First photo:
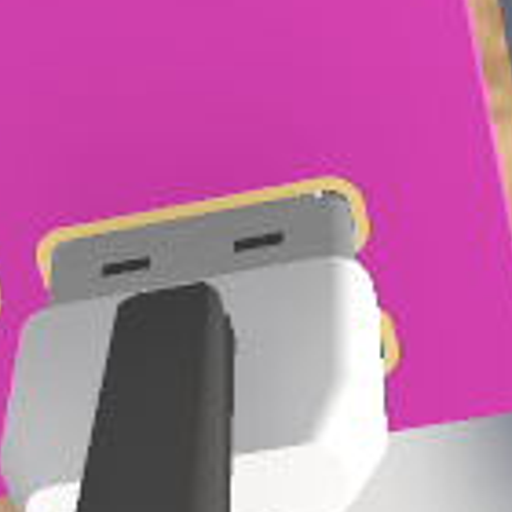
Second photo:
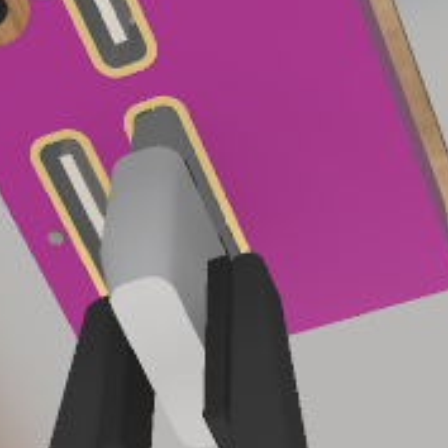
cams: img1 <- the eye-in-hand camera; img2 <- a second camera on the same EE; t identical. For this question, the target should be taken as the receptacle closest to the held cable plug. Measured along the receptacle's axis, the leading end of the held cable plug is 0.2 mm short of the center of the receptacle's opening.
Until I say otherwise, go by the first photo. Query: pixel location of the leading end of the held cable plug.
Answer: (201, 245)

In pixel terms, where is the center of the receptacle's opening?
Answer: (200, 243)

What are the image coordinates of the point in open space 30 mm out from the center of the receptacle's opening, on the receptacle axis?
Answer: (187, 464)

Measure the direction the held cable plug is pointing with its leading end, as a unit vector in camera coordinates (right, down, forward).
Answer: [0.10, -0.54, 0.84]

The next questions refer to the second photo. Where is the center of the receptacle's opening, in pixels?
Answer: (189, 192)

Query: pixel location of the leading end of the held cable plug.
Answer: (188, 194)

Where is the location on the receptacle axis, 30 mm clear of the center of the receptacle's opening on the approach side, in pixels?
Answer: (181, 340)

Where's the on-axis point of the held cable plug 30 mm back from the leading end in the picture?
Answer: (178, 342)

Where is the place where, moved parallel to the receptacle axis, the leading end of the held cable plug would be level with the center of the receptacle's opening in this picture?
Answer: (188, 193)

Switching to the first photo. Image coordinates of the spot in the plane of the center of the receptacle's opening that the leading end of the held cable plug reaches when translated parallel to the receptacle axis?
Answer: (201, 244)
